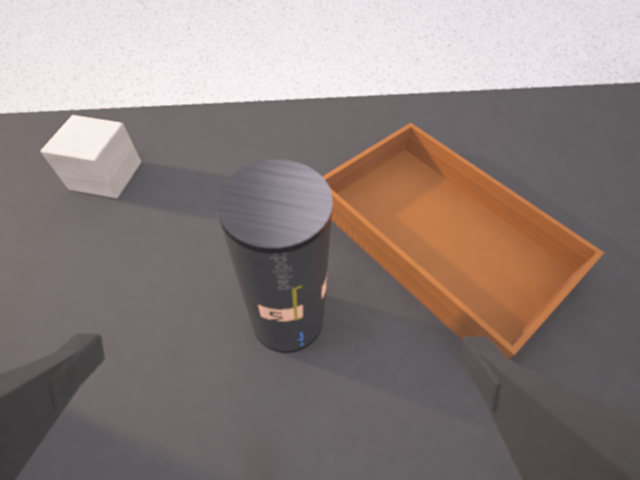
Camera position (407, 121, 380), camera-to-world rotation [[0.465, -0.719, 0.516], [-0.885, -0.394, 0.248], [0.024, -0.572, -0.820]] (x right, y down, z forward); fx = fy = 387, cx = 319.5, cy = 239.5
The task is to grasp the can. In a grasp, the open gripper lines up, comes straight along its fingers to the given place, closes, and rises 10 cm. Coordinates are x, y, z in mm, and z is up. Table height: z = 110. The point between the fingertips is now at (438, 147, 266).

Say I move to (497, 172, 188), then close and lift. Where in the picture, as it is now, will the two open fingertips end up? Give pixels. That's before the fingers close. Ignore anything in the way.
(211, 284) and (402, 285)

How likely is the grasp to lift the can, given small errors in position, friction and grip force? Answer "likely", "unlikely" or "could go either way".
could go either way

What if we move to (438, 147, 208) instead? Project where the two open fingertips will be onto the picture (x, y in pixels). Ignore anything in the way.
(163, 394) and (417, 395)

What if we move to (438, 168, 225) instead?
(109, 358) and (377, 359)

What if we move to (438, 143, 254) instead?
(129, 365) and (461, 367)
